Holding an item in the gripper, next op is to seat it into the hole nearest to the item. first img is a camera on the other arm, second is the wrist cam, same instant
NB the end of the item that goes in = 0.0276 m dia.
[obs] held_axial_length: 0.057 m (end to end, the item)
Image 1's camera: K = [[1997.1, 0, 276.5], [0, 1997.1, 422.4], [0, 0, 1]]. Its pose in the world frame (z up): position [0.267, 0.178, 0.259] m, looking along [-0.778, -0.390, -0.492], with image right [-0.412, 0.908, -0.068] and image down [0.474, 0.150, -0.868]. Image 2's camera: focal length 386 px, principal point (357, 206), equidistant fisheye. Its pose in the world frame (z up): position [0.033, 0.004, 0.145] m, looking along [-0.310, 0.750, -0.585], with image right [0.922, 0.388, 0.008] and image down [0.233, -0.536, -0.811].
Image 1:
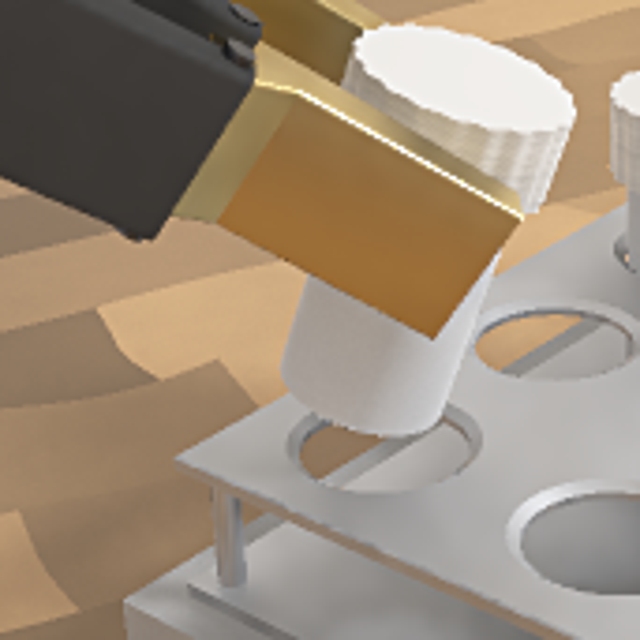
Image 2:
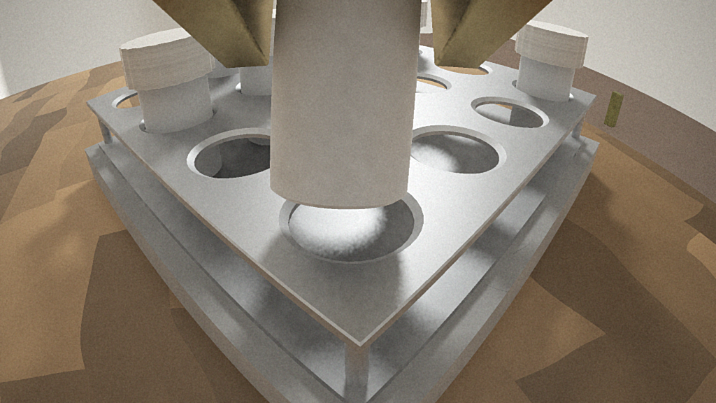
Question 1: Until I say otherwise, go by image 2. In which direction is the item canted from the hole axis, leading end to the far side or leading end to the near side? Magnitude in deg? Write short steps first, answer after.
If it were straight, the item would be seen about 57° from end-on
It's seen about 75° from end-on
Its tail end leans 75 - 57 = 18° to the far side, so its leading end points to the near side
Answer: 18 degrees to the near side
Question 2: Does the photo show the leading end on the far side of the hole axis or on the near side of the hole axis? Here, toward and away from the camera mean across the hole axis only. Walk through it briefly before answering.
Image 2: leading end at (338, 190), hole at (351, 212)
Image 1: leading end at (359, 390), hole at (384, 441)
Let g be the gap along the axis, d the offset away from image 2's camera, and s the offset to the right in image 2
s ≈ -2.6 mm
In image 2 it looks 4.5 mm out along the axis: 0.8 g + 0.6 d + 0.01 s = 4.5
In image 1 it looks -3.6 mm across the axis (right is positive): 1.0 d + 0.03 s = -3.6
Solving: g = 8.3 mm, d = -3.5 mm
Answer: Near side
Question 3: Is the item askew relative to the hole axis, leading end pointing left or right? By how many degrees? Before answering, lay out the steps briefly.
Leading end at (338, 190)
30 mm back along its center line: (346, 40)
If it were straight, that would be at (336, 41)
The difference has a component of 10.2 px right
At about 5.59 px/mm, that's 10.2 / 5.59 = 1.8 mm
Its tail end leans asin(1.8 / 30) = 3° that way, so its leading end points left
Answer: 3 degrees left
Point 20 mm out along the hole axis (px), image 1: (378, 332)
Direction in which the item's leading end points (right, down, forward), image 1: [-0.25, 0.81, 0.53]
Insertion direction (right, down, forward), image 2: [-0.01, 0.81, 0.58]
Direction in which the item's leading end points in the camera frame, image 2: [-0.06, 0.95, 0.29]
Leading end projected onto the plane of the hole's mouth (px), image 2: (339, 222)
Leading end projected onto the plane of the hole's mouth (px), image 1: (362, 434)
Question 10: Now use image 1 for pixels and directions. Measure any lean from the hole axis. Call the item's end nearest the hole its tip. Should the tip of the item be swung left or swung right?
It should be swung right.
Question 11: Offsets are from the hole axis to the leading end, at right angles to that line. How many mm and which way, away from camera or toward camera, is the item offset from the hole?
2.5 mm away from the camera.
